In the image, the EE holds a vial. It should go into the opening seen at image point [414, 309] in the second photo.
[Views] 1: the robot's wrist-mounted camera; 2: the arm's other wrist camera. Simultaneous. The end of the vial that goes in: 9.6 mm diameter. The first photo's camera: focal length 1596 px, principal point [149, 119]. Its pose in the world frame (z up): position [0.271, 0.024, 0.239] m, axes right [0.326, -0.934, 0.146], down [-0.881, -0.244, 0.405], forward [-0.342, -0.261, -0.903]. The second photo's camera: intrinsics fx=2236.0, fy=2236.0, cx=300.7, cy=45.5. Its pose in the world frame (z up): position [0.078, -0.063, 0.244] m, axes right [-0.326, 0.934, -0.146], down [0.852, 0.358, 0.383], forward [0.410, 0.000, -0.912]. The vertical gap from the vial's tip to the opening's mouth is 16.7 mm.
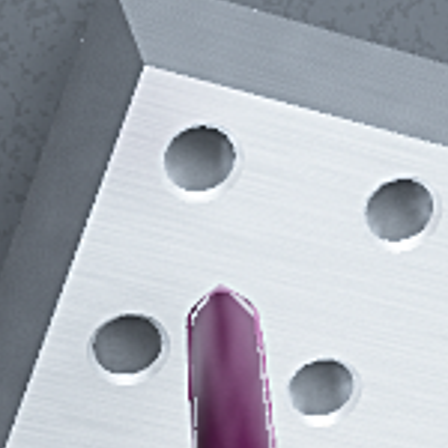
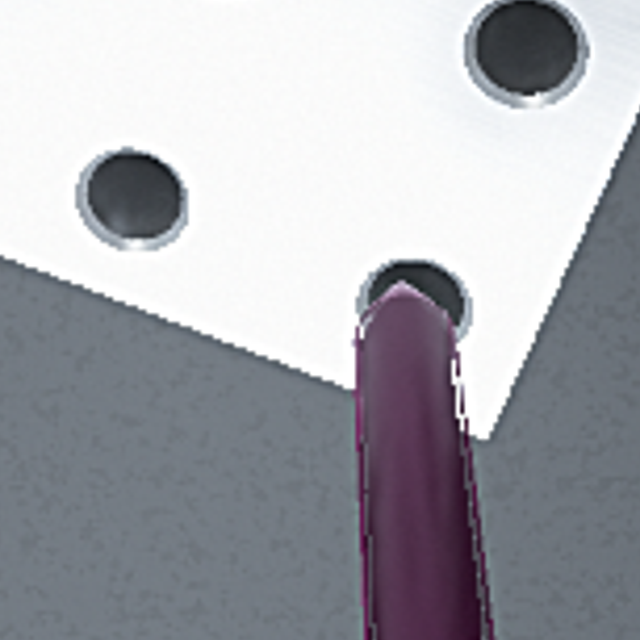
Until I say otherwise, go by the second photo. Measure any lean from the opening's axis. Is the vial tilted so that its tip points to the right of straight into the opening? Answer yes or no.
no
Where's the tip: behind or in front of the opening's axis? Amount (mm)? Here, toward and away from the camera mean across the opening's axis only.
In front, 10.9 mm
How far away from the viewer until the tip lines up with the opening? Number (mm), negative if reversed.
10.9
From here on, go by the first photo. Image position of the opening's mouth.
[200, 162]
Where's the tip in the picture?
[220, 291]
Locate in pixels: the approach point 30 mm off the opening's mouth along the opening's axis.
[244, 267]
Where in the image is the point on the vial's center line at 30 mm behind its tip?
[231, 421]
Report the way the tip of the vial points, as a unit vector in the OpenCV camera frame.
[0.00, -0.40, 0.92]
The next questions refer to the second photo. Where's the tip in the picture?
[401, 293]
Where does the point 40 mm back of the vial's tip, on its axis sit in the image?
[422, 548]
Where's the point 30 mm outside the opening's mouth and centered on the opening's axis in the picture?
[381, 470]
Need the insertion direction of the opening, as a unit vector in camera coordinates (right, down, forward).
[0.15, -0.38, 0.91]
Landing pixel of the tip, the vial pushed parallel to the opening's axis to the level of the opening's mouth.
[418, 214]
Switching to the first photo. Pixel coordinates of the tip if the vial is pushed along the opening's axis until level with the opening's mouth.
[198, 232]
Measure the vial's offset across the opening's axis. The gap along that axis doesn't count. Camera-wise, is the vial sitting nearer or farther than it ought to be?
farther
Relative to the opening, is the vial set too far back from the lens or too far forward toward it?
Too far back from the lens, 10.3 mm.
